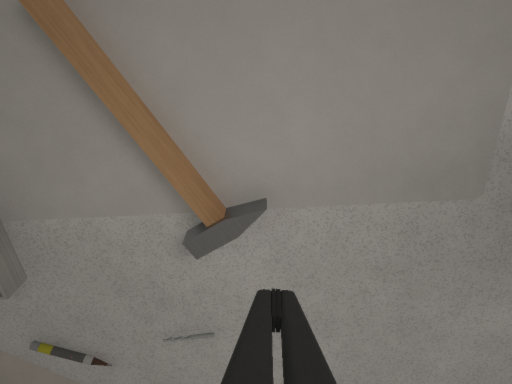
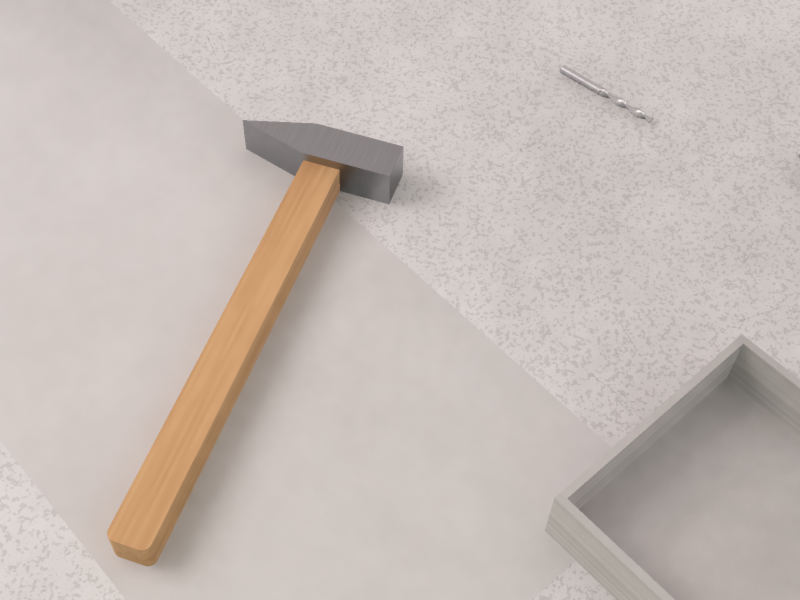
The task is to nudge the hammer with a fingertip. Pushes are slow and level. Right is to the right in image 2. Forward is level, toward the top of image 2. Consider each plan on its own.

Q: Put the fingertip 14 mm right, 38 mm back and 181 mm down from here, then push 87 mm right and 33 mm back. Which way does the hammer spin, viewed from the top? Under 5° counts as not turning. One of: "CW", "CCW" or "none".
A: CCW

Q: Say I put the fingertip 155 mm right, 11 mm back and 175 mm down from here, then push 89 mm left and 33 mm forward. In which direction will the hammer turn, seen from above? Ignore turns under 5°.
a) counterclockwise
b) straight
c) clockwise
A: a

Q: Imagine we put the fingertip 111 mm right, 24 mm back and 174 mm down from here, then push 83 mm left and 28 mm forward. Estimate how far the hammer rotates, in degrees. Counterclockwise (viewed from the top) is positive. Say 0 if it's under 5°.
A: -32

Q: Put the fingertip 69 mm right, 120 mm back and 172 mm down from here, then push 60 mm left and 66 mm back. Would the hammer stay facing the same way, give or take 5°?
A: No

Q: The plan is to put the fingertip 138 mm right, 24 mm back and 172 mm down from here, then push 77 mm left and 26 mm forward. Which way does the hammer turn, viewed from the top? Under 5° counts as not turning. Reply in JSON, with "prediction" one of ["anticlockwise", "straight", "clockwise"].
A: {"prediction": "anticlockwise"}
